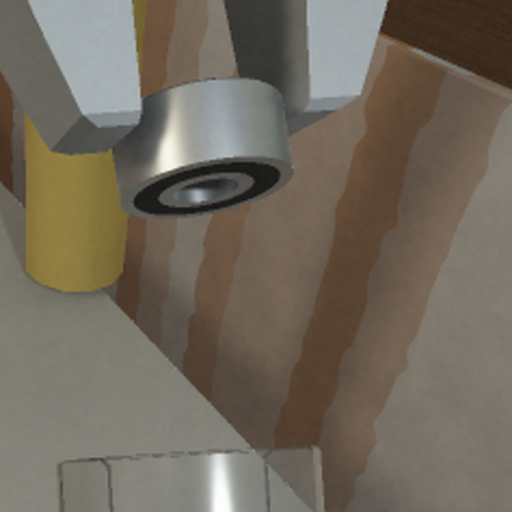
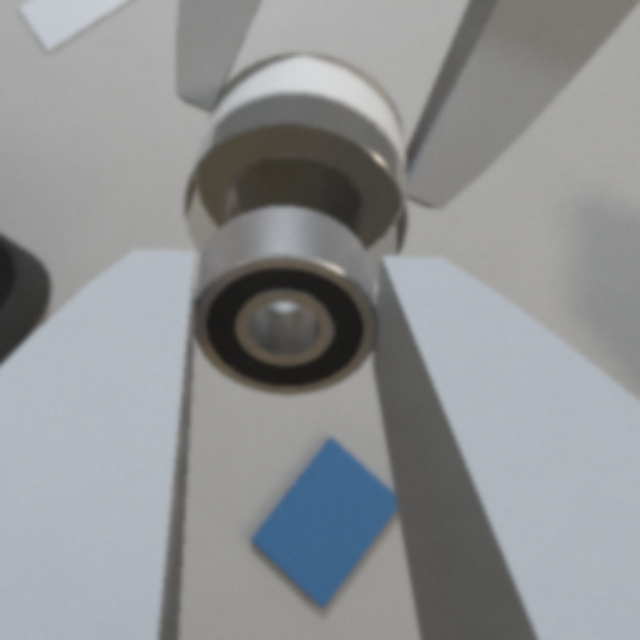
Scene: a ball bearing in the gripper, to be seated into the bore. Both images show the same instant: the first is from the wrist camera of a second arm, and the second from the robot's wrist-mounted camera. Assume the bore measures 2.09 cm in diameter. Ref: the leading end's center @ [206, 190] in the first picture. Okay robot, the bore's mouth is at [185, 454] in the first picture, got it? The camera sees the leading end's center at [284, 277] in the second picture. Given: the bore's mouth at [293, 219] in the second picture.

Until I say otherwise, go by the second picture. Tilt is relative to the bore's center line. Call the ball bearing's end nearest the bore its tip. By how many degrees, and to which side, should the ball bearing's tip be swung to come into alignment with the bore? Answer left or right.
5 degrees, right
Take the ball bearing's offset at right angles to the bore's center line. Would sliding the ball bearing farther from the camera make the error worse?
No
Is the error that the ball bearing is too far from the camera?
No
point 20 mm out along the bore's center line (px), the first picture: [176, 304]
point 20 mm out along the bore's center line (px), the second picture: [280, 306]
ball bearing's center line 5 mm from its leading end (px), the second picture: [284, 306]
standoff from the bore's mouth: 30.5 mm
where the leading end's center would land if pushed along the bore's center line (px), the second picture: [303, 144]
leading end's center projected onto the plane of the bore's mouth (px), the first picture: [222, 450]
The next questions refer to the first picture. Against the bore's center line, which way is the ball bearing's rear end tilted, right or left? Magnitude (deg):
left, 5°
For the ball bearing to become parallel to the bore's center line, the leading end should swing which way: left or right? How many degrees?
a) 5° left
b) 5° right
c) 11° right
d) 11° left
a
